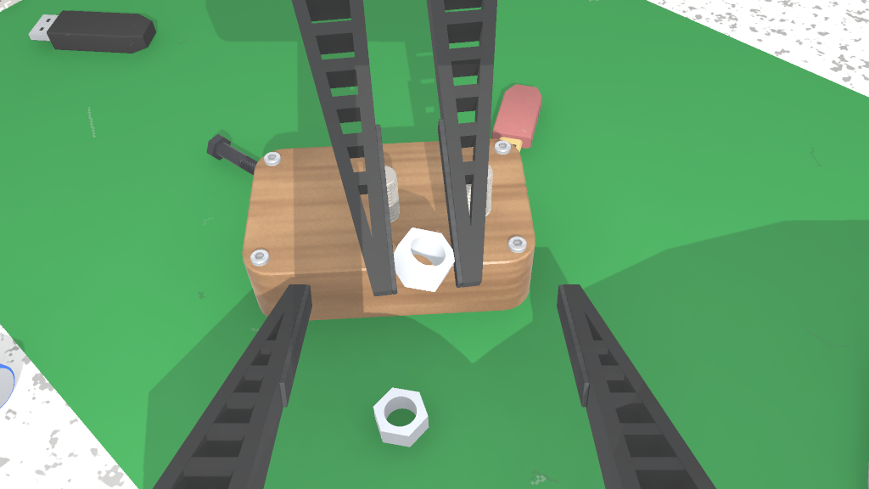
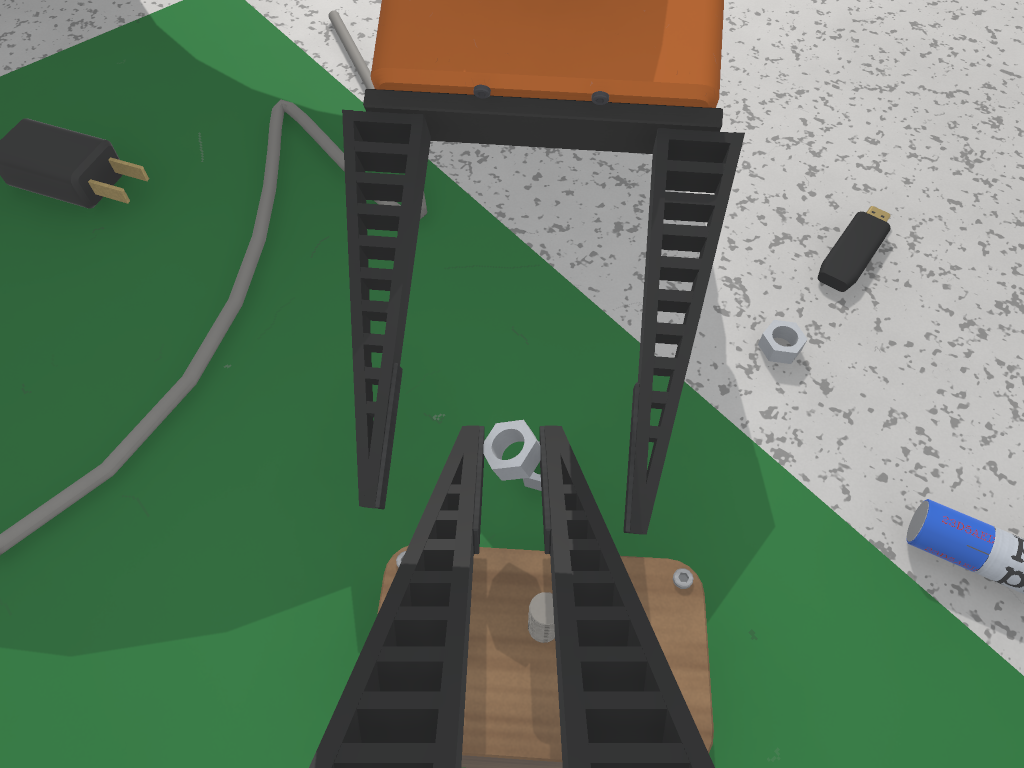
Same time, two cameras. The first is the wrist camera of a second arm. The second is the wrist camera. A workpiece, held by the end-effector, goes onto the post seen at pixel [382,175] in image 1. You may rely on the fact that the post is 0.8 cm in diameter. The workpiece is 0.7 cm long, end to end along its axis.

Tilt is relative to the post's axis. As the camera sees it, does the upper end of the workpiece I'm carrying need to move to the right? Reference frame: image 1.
No

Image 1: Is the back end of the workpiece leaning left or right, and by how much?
Right, 21°

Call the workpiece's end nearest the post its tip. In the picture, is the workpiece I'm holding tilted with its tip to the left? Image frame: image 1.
Yes

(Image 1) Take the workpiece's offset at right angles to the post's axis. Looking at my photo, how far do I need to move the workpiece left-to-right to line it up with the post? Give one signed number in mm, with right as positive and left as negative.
-7 mm

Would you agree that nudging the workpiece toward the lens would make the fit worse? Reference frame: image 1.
Yes
